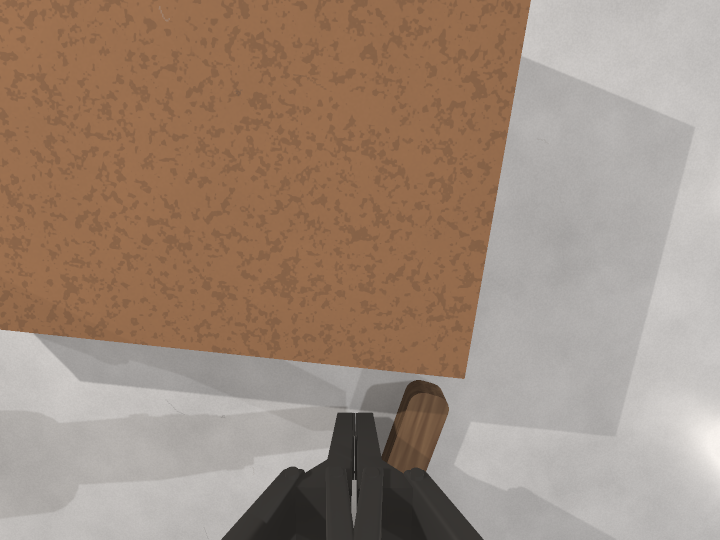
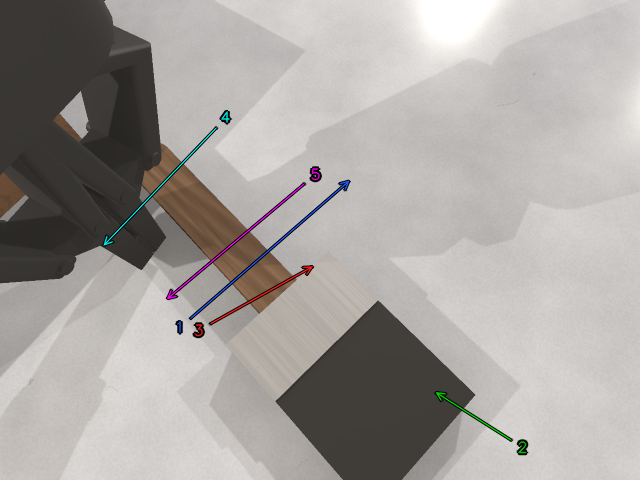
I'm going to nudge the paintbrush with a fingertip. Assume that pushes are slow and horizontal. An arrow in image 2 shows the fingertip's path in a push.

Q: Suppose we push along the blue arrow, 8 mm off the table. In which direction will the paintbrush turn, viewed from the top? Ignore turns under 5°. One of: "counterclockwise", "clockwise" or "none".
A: clockwise
